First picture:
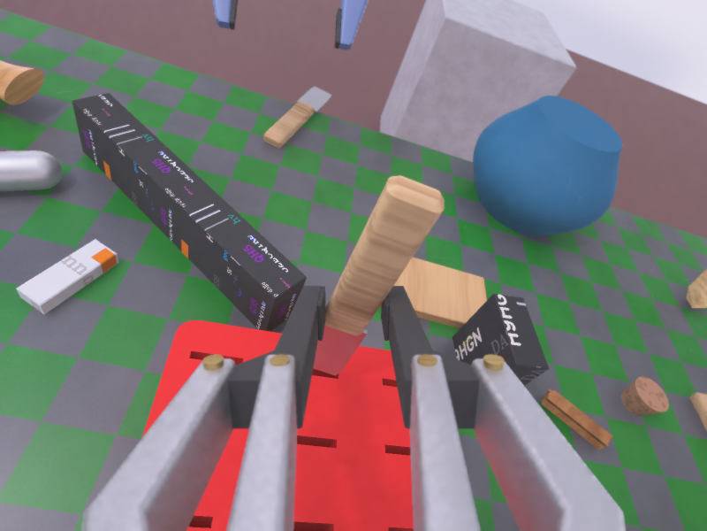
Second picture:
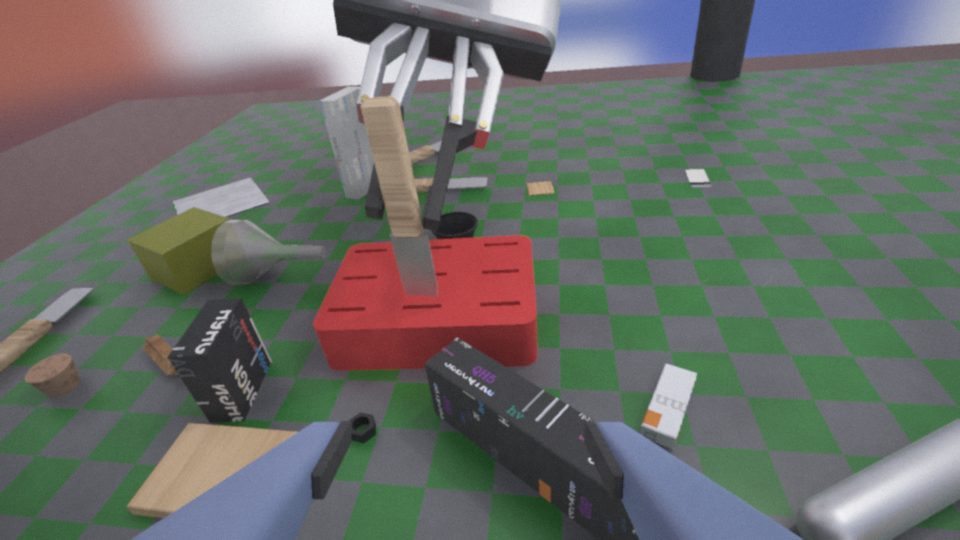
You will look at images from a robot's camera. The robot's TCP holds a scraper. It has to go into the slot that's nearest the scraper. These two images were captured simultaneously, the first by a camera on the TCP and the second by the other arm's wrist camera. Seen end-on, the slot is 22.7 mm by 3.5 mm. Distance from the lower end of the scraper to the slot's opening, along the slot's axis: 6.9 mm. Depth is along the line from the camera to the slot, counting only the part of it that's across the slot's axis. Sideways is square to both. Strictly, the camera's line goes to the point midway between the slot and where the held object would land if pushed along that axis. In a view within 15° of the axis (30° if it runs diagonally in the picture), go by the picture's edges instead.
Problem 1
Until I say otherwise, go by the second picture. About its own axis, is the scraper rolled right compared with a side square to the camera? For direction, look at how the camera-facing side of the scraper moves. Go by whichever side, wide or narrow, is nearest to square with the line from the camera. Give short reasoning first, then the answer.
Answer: Across its leading end, its midline runs from [406, 294] to [437, 296]
Square to the camera, that would run from [405, 299] to [438, 291]
So it's rolled about 26° left
So: No
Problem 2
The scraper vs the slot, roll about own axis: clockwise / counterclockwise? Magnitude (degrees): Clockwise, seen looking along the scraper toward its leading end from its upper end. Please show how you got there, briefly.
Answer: Across its leading end, its midline runs from [406, 294] to [437, 296]
Matched to the slot, that would run from [406, 296] to [438, 294]
So it's rolled about 10° clockwise
So: 10° clockwise
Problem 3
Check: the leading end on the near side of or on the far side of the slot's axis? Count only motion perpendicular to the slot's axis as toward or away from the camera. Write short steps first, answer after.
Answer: The second picture: leading end at [422, 295], slot at [421, 306]
The first picture: leading end at [316, 368], slot at [315, 372]
Let g be the gap along the axis, d the offset away from the second picture's camera, and s the offset to the right in the second picture
s ≈ 1.4 mm
In the second picture it looks 6.2 mm out along the axis: 0.78 g + 0.62 d = 6.2
In the first picture it looks 1.6 mm out along the axis: 0.47 g - 0.7 d - 0.54 s = 1.6
Solving: g = 6.9 mm, d = 1.3 mm
So: Far side
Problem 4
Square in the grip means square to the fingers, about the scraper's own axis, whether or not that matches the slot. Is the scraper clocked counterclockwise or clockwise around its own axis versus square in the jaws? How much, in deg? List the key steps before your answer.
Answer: Across its leading end, its midline runs from [406, 294] to [437, 296]
Square in the fingers, that would run from [406, 296] to [438, 294]
So it's rolled about 11° clockwise
So: 11° clockwise
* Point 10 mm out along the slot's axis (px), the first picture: [320, 362]
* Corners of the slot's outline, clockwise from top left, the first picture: [291, 365], [338, 372], [338, 378], [290, 372]
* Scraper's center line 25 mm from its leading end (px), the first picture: [331, 342]
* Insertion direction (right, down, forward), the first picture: [-0.29, 0.61, 0.73]
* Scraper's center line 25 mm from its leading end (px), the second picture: [414, 258]
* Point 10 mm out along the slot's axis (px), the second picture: [419, 292]
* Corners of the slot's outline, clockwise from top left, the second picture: [403, 305], [441, 303], [441, 307], [401, 309]
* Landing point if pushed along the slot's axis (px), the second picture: [423, 304]
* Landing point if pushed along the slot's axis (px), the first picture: [312, 375]
